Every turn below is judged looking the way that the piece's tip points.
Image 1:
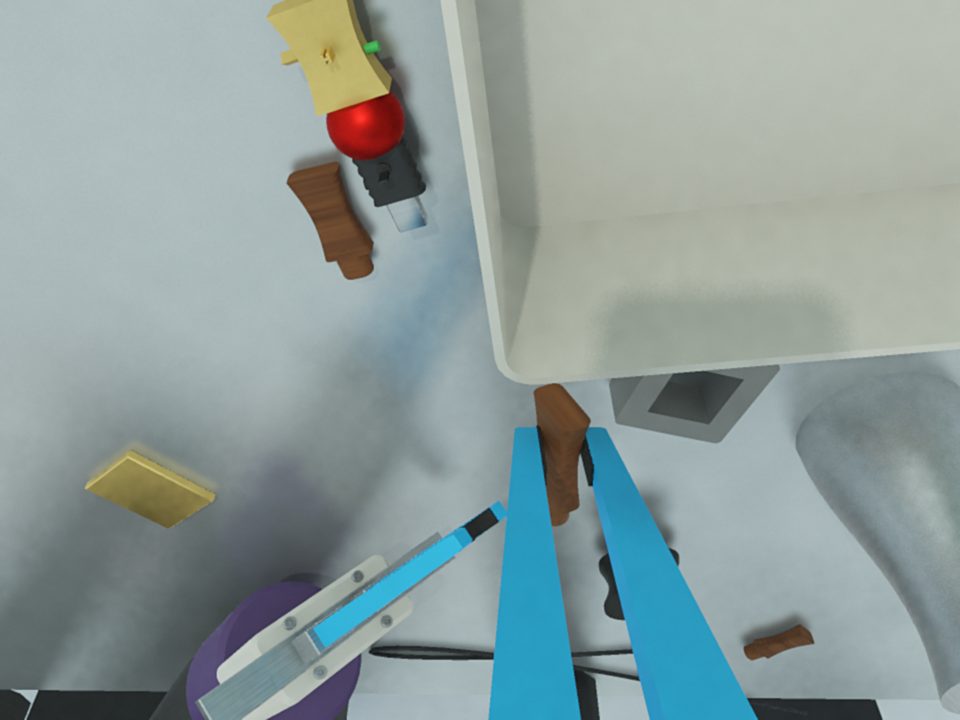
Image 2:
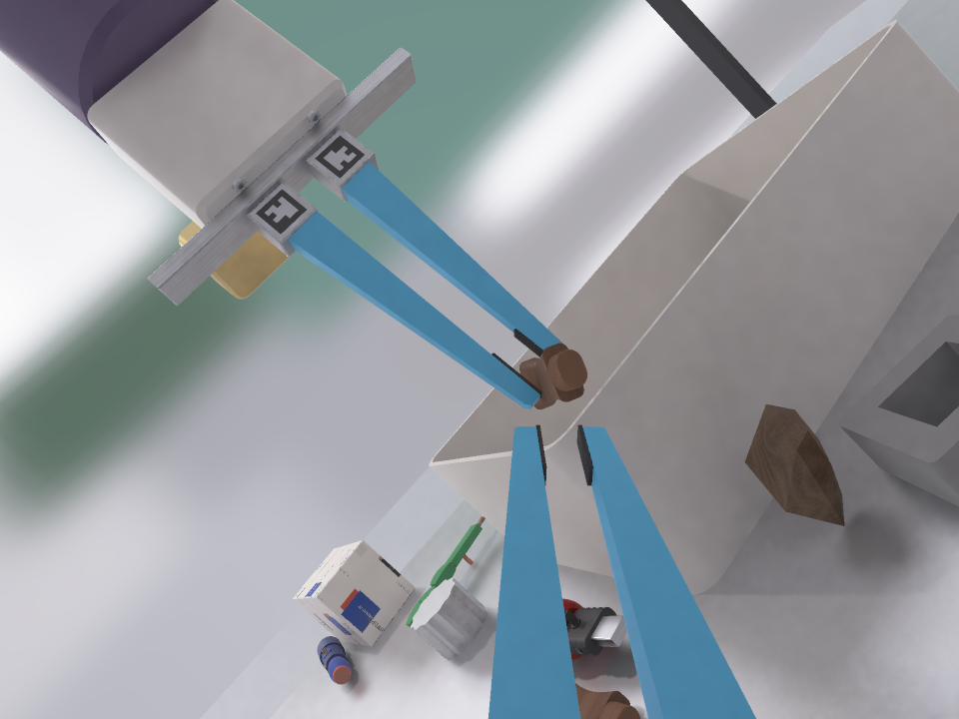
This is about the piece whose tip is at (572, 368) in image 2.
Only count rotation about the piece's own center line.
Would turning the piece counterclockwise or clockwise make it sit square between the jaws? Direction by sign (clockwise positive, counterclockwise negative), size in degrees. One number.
25.7

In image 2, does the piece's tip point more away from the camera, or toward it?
toward
